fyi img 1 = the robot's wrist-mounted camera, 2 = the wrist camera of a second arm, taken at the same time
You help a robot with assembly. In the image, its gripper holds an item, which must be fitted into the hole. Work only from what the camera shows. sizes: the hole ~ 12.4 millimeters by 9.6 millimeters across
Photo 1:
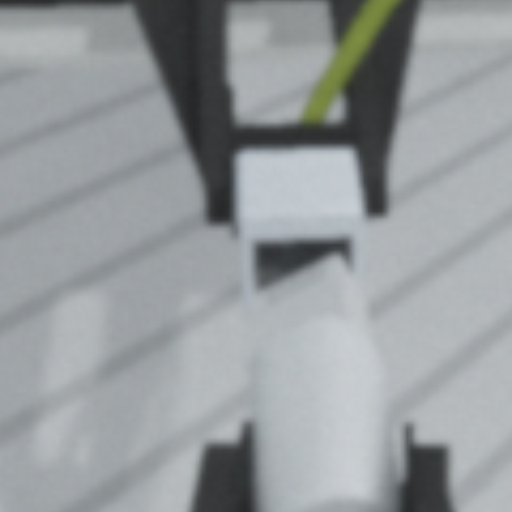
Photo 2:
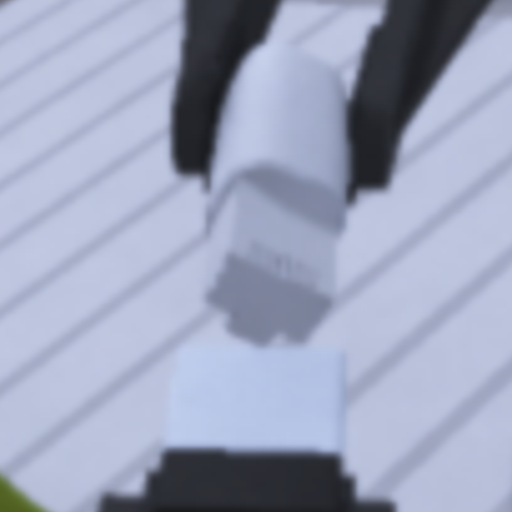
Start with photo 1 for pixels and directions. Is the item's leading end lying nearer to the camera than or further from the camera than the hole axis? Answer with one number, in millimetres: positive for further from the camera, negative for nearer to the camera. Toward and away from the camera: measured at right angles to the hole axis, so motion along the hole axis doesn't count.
-4.0
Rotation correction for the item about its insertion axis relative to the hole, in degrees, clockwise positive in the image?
+27
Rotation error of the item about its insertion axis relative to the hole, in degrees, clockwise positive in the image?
-27
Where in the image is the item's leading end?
(308, 293)
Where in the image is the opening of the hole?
(303, 264)
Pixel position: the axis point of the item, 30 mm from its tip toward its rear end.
(323, 453)
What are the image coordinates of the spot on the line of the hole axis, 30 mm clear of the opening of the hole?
(316, 407)
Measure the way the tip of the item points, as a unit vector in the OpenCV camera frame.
[-0.10, -0.65, 0.75]
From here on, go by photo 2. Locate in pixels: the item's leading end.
(267, 301)
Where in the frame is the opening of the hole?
(263, 410)
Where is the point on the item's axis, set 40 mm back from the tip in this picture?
(285, 114)
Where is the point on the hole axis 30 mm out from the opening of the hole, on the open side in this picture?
(278, 246)
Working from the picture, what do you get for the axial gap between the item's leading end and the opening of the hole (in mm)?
12.9 mm
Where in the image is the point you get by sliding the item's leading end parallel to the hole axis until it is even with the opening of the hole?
(260, 376)
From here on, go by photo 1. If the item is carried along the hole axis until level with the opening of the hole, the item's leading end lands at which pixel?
(303, 237)
